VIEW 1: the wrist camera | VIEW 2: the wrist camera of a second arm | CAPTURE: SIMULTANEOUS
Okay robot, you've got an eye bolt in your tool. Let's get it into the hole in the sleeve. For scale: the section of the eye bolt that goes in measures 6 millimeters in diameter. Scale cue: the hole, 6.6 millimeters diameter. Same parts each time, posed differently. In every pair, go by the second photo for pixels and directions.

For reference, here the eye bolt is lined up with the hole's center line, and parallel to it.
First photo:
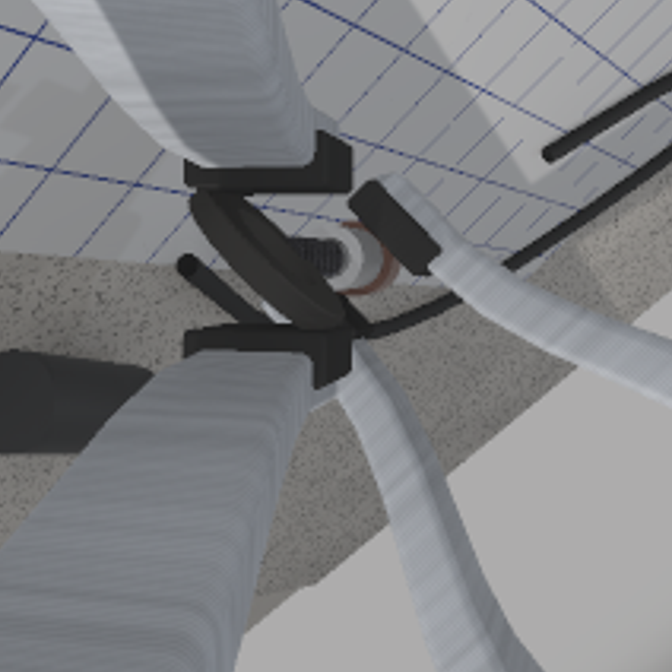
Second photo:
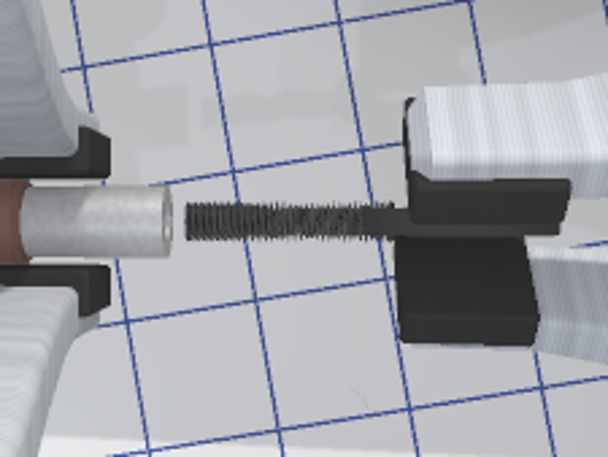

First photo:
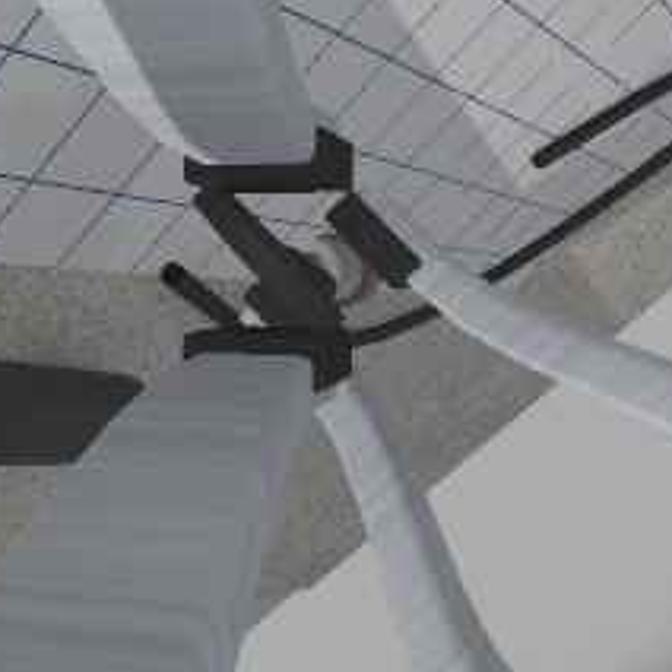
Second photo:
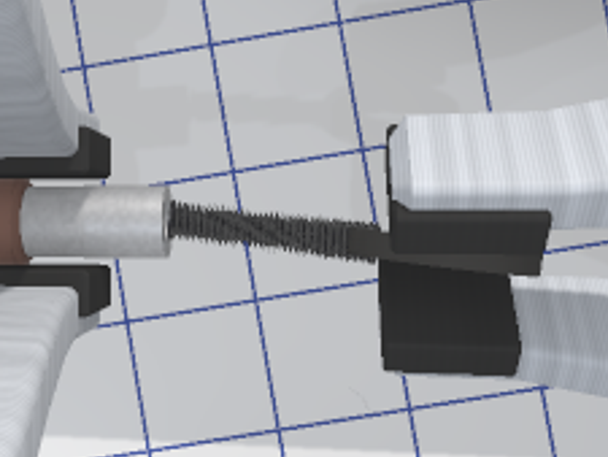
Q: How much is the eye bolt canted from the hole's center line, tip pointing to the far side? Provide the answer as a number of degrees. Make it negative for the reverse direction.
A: -4
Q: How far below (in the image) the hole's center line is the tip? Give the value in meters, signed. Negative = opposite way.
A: -0.0003

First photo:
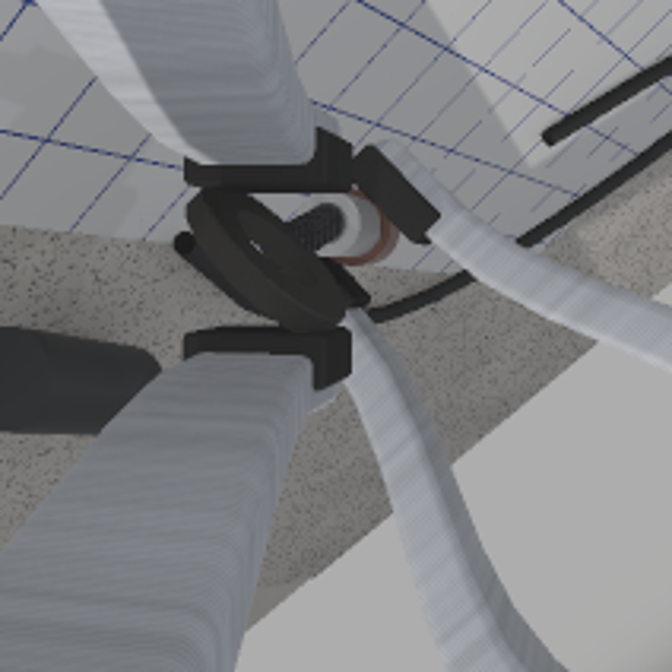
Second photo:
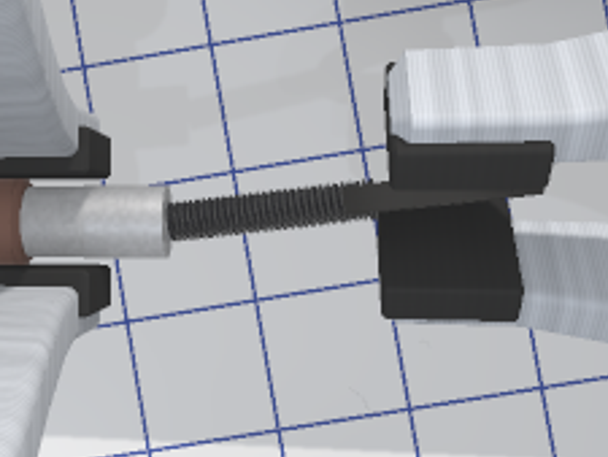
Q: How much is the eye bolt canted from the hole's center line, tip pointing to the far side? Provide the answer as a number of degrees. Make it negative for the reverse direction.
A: 7
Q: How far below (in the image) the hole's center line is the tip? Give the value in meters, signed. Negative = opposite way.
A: 0.0001
